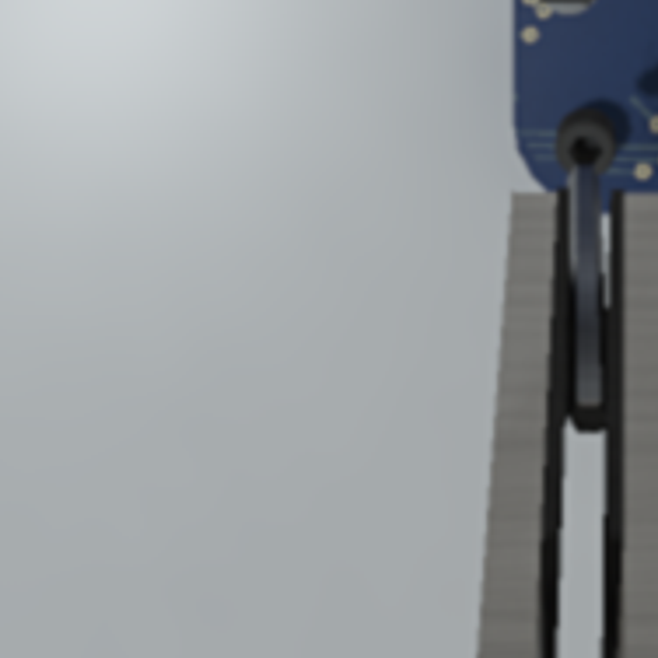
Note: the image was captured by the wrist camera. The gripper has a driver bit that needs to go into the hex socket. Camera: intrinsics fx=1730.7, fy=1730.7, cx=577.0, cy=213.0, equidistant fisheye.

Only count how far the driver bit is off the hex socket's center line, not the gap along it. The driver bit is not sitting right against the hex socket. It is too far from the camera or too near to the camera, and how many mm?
Too near to the camera, by 2 mm.

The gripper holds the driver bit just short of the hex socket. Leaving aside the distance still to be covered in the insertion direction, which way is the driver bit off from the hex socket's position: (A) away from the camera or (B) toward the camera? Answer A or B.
B
